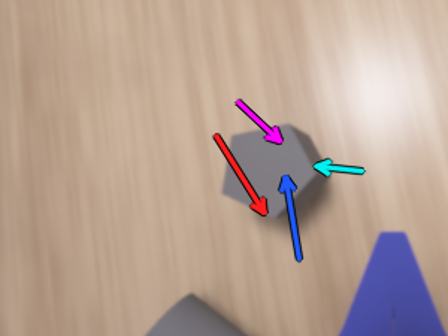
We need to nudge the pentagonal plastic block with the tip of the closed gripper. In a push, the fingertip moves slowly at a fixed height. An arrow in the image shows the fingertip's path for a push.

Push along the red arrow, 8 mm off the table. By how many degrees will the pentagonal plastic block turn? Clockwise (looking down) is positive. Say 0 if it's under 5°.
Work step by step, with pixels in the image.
The push goes from (216, 136) to (264, 212).
In the image, it goes mostly down.
The center of mass is at (280, 170). Projected to the push's height, it's at (288, 171).
The push's line passes left of the center of mass.
Pushing down, left of the center of mass, turns it counterclockwise.
Answer: -30
